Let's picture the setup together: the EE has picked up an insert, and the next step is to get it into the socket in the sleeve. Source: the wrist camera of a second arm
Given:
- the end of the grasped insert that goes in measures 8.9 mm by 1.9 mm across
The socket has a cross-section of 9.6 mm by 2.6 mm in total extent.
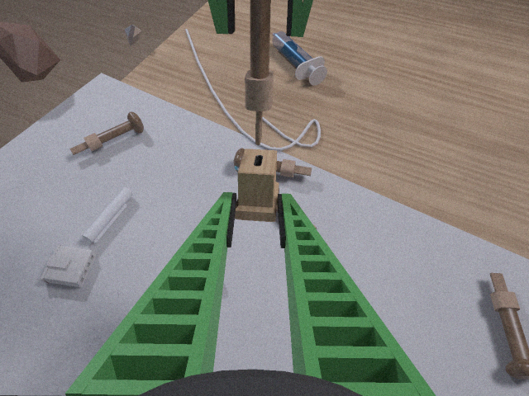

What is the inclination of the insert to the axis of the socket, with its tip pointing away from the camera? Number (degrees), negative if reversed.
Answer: 0
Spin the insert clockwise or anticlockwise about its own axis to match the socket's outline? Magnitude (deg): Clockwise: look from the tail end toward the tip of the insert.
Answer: 0 deg
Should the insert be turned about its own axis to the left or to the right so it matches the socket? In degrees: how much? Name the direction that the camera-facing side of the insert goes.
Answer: 0 deg
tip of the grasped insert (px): (258, 140)
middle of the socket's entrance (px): (258, 160)
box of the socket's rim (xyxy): [254, 155, 262, 165]
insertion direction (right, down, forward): [-0.02, 0.83, 0.56]
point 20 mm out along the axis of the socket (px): (259, 114)
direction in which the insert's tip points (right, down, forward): [-0.02, 0.83, 0.56]
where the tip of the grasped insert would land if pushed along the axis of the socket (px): (258, 160)
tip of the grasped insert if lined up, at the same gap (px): (258, 140)
